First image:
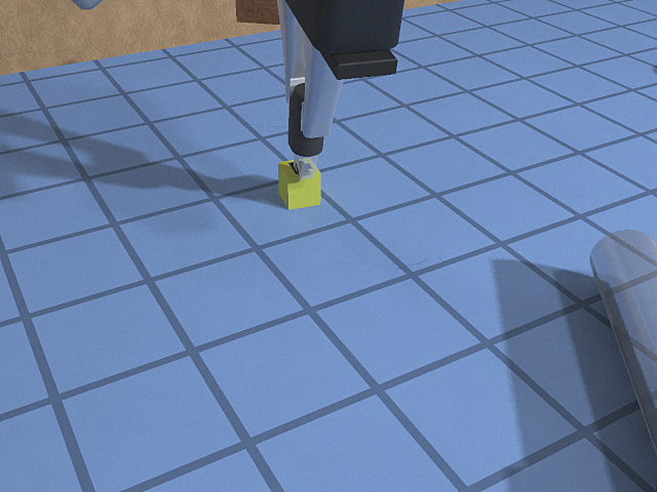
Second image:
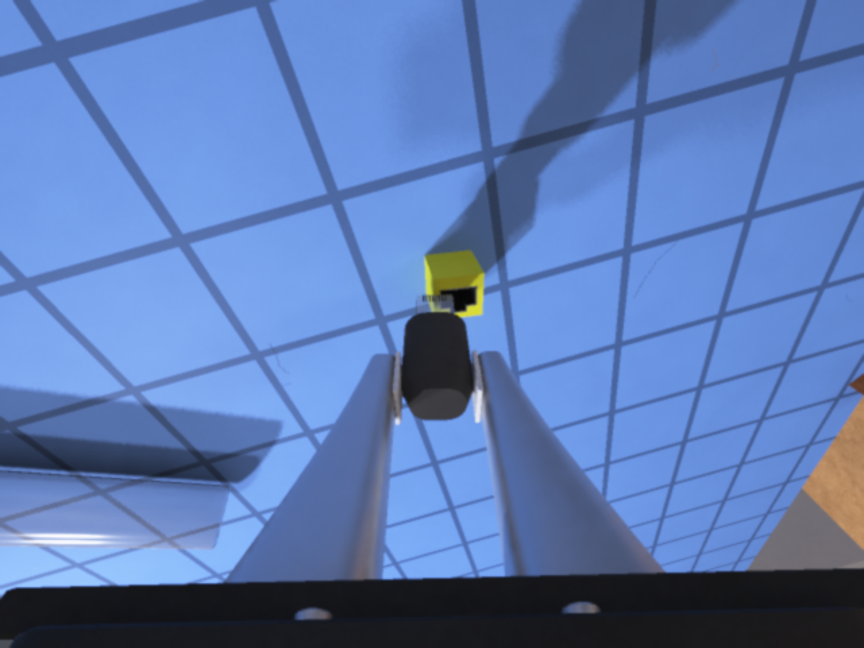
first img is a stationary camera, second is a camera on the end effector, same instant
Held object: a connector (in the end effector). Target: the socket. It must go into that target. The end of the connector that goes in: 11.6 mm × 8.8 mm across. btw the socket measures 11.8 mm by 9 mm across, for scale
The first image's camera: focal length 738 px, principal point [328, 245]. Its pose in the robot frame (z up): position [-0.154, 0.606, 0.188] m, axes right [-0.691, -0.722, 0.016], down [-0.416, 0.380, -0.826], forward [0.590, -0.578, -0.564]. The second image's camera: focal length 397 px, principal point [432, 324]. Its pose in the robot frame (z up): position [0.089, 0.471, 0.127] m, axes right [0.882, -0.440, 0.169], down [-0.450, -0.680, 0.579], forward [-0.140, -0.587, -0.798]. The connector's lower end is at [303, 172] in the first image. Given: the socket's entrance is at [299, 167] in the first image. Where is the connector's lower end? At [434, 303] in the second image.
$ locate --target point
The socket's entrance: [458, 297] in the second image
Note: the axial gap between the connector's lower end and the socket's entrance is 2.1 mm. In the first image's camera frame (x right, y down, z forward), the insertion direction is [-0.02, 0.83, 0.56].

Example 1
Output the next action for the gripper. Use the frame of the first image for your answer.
Swing the connector's back end 3 degrees left and 8 degrees farther from the camera, pivoting on its tip. Shift the connector 2 mm left and 8 mm farther from the camera. Then push it straight in.
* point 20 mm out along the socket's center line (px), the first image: [298, 129]
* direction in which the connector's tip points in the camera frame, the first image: [-0.07, 0.73, 0.68]
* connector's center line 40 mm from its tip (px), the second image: [437, 393]
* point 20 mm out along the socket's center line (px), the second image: [473, 333]
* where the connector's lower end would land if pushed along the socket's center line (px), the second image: [433, 299]
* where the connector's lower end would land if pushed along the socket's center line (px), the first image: [303, 175]
